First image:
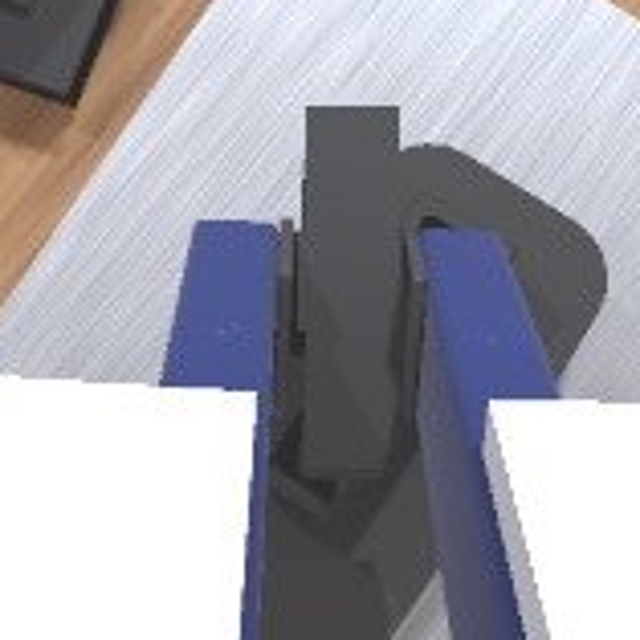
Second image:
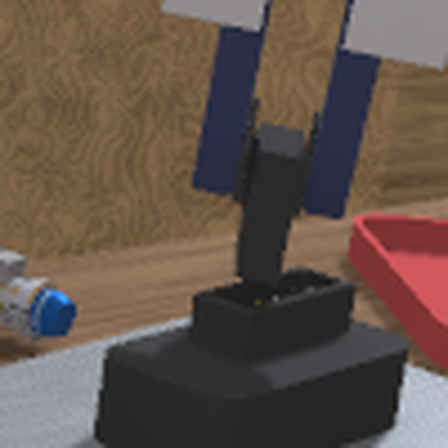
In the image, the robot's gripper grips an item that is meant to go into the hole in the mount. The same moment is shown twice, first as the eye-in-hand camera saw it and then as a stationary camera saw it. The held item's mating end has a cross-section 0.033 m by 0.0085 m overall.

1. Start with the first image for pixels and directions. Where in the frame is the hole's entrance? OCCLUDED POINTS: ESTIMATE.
[381, 357]
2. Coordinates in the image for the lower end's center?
[339, 329]
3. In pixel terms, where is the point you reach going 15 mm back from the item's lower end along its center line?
[347, 303]
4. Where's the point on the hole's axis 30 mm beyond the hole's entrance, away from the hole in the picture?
[390, 329]
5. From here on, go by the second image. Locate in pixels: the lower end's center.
[256, 264]
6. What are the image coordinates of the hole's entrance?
[277, 287]
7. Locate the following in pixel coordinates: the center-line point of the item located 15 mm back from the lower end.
[272, 190]
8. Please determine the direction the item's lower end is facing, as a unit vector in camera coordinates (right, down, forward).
[-0.18, 0.97, 0.16]
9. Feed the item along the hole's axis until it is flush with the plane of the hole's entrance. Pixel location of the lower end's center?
[253, 280]
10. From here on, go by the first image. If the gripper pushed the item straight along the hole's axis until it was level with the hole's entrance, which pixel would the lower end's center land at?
[339, 332]
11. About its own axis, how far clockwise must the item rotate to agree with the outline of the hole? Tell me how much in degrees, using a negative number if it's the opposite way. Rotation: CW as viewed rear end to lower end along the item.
+33
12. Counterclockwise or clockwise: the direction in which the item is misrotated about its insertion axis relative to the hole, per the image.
counterclockwise
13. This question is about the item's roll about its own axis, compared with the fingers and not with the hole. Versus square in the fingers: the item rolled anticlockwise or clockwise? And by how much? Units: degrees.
2° anticlockwise
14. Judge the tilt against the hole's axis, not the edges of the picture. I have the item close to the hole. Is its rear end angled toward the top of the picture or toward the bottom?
Top
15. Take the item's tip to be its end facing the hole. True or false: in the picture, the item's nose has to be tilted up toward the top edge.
True
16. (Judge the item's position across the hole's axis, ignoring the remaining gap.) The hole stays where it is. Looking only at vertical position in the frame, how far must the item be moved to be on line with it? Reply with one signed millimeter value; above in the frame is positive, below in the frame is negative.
-3 mm
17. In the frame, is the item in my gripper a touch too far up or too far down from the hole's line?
up
